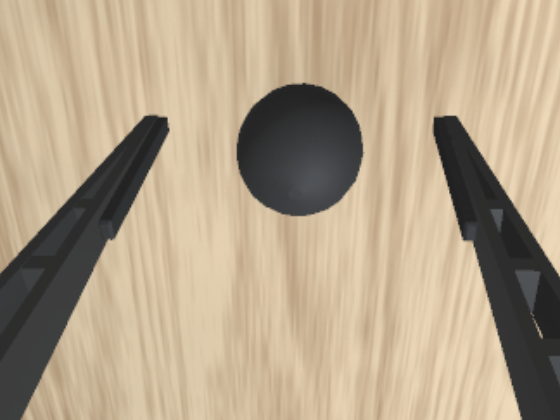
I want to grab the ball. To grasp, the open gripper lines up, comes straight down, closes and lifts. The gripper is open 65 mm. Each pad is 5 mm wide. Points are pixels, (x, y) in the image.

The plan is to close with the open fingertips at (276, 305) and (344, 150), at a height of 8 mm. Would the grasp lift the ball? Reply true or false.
false
